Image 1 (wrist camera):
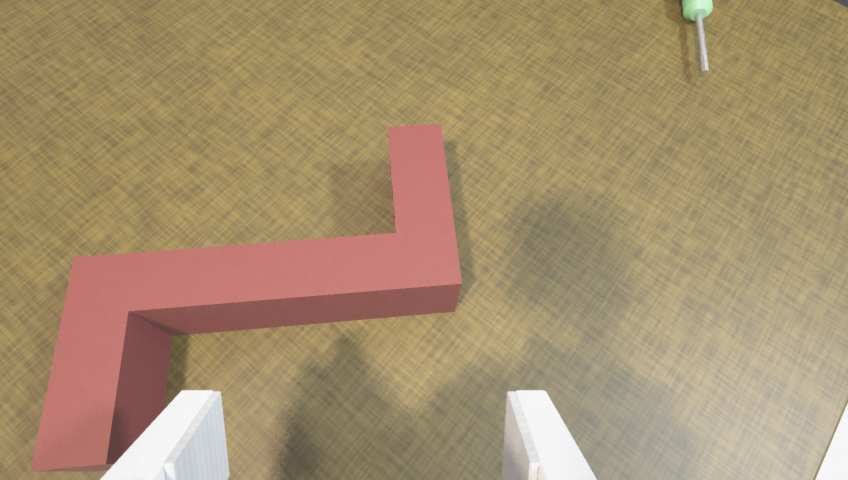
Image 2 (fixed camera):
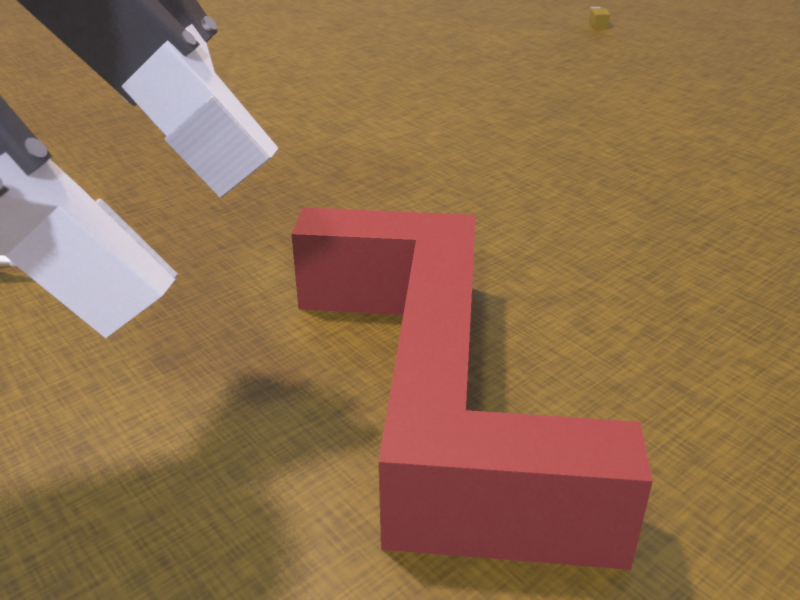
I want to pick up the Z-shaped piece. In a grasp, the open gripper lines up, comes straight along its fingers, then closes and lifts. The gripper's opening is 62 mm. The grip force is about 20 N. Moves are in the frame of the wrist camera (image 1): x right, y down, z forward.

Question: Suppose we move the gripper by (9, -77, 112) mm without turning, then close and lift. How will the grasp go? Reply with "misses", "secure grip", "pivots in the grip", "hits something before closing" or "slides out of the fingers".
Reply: secure grip

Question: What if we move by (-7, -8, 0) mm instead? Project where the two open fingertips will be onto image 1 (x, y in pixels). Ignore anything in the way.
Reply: (196, 396) and (474, 397)

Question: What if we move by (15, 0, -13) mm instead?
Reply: (276, 459) and (590, 459)

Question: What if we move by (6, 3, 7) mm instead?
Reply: (263, 434) and (524, 433)

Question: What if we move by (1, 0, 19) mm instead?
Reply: (256, 406) and (495, 406)

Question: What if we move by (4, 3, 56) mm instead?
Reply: (304, 379) and (490, 379)

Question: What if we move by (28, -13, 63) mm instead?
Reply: (377, 327) and (555, 328)
